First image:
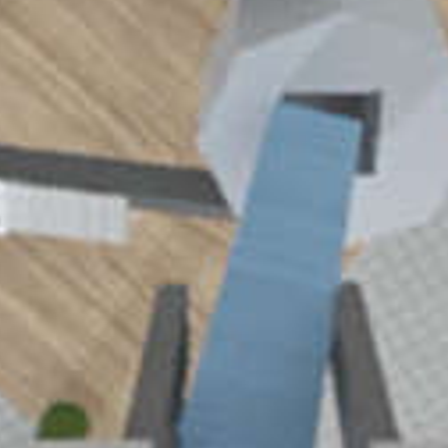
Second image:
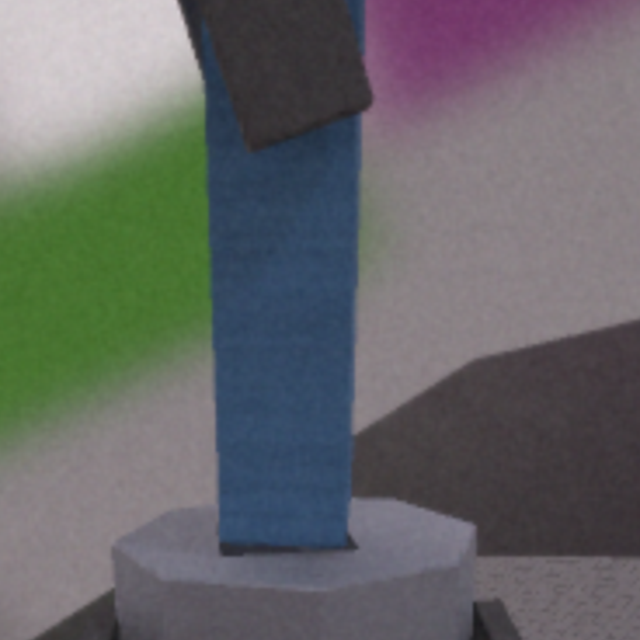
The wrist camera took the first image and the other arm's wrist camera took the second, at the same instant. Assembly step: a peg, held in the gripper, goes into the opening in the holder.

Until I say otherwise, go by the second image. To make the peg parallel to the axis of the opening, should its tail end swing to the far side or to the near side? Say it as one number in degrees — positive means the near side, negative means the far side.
-9
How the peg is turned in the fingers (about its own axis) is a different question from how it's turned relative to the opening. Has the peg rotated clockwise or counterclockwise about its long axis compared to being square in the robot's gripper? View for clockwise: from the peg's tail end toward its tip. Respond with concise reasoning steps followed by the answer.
Across its tip, its midline runs from (235, 521) to (341, 525)
Square in the fingers, that would run from (235, 525) to (341, 521)
So it's rolled about 12° clockwise
Final answer: clockwise
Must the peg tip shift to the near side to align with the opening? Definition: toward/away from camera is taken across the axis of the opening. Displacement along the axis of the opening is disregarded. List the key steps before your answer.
The second image: tip at (288, 523), opening at (284, 535)
The first image: tip at (308, 145), opening at (329, 135)
Let g be the gap along the axis, d the offset away from the second image's camera, and s the offset to the right in the second image
s ≈ 0.8 mm
In the second image it looks 2.0 mm out along the axis: 0.97 g + 0.25 d = 2.0
In the first image it looks -5.0 mm across the axis (right is positive): 0.97 d - 0.23 s = -5.0
Solving: g = 3.3 mm, d = -5.0 mm
Final answer: no
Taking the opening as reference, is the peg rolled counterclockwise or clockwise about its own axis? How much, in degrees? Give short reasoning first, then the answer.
Across its tip, its midline runs from (235, 521) to (341, 525)
Matched to the opening, that would run from (235, 525) to (341, 521)
So it's rolled about 12° clockwise
Final answer: clockwise, 12°
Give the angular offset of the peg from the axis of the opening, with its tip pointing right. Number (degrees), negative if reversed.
-1
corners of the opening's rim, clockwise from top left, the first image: (280, 93), (383, 91), (376, 176), (279, 177)
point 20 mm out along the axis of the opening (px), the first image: (335, 185)
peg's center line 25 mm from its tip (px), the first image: (294, 210)
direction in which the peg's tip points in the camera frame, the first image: [0.21, -0.61, 0.77]
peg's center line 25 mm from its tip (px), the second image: (288, 377)
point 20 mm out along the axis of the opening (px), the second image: (281, 421)
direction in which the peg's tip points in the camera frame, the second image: [0.02, 0.91, 0.42]
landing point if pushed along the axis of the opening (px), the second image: (288, 543)
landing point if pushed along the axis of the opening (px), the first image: (307, 137)
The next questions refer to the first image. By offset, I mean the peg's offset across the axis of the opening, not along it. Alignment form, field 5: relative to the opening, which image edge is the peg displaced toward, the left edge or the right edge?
Left edge
